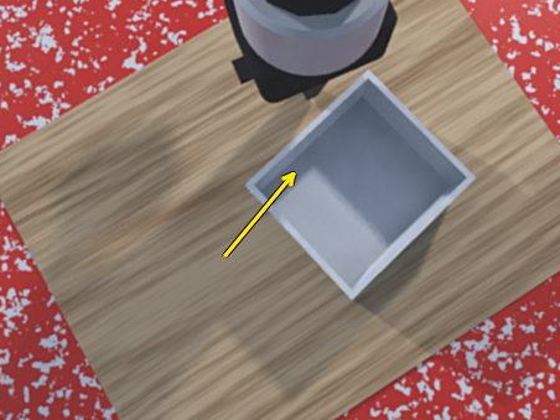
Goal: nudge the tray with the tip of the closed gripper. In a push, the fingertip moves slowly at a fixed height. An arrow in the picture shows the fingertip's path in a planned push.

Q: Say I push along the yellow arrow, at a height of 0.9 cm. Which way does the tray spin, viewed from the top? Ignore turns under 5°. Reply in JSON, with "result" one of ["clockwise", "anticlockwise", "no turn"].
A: {"result": "clockwise"}
